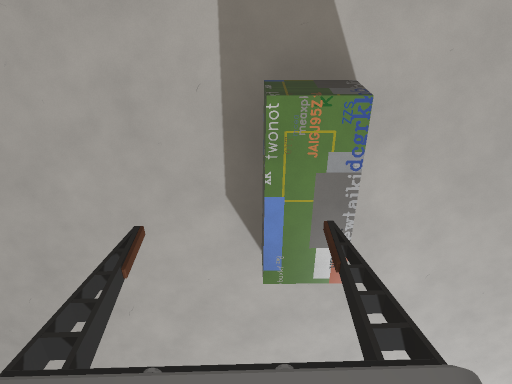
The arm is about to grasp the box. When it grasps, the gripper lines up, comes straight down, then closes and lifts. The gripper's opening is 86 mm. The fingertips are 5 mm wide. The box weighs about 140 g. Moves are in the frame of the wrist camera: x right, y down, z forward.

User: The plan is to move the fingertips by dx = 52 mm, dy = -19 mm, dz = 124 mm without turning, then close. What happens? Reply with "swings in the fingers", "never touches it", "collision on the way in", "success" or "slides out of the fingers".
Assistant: success
